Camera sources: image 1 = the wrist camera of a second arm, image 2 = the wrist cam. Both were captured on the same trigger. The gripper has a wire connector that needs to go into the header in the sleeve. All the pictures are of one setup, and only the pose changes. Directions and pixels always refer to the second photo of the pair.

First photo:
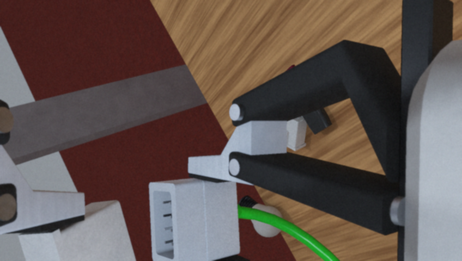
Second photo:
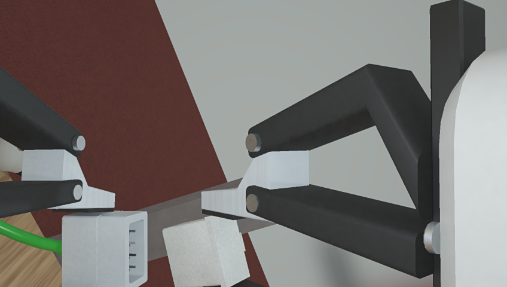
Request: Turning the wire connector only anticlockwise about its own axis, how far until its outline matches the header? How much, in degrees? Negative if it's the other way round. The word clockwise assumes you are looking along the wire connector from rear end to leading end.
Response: -2.0
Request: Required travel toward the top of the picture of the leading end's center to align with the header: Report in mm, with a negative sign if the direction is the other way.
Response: 1
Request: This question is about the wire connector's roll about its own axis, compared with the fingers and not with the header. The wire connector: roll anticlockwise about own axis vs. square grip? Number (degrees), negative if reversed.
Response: 3.3
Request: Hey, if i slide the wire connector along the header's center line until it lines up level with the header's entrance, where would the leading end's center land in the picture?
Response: (131, 253)
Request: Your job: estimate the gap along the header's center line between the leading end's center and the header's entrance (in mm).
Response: 18

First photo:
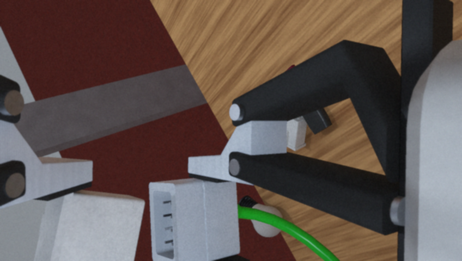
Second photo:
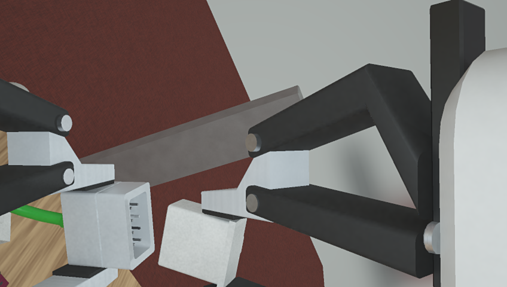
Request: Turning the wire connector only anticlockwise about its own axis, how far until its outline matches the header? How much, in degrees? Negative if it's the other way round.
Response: 5.3
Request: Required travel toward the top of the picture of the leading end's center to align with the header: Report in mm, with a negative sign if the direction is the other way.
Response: 2
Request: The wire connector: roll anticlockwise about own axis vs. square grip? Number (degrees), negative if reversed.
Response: 3.7
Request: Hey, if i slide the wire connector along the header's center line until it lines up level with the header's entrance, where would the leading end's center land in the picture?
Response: (134, 228)
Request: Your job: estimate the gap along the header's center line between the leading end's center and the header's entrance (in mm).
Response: 13

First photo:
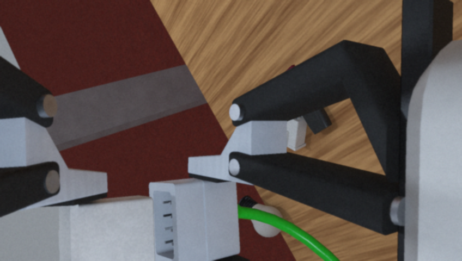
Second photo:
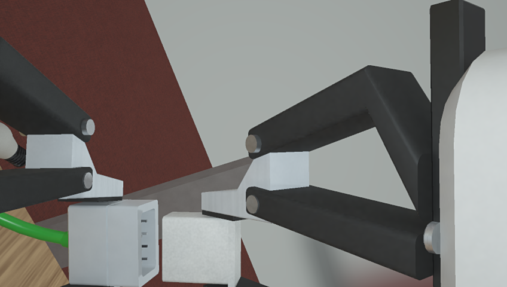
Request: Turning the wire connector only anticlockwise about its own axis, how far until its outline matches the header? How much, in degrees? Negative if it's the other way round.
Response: 0.0
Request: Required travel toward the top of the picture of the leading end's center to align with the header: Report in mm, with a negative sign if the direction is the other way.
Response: 1
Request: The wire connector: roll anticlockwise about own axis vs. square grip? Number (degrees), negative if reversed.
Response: 0.0
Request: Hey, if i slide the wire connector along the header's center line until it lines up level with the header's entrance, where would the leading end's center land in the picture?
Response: (142, 244)
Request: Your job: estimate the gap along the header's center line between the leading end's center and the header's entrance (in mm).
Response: 8
